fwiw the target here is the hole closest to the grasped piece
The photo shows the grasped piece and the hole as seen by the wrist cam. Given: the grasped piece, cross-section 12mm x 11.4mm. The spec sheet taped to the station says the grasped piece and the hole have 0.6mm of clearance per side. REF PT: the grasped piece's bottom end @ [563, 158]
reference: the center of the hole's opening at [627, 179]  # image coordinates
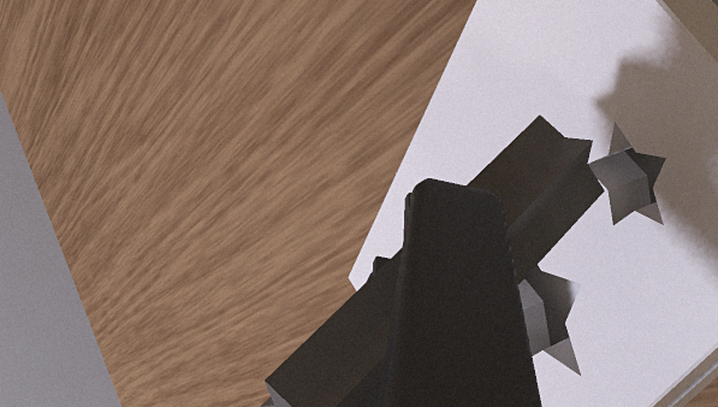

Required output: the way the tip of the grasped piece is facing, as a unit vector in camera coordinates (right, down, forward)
[0.62, -0.60, 0.50]
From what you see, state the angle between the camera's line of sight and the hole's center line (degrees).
46°
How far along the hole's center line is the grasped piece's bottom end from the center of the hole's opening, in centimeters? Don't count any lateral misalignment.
0.91 cm
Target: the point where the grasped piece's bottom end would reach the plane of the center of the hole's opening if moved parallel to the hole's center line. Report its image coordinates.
[616, 139]
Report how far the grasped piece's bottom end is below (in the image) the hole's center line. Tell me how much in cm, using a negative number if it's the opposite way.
-0.51
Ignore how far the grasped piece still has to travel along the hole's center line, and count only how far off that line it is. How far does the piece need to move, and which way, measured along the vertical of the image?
5.1 mm toward the bottom
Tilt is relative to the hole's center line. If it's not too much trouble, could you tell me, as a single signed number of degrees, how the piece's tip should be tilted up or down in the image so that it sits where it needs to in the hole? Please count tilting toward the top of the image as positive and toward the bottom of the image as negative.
-21°
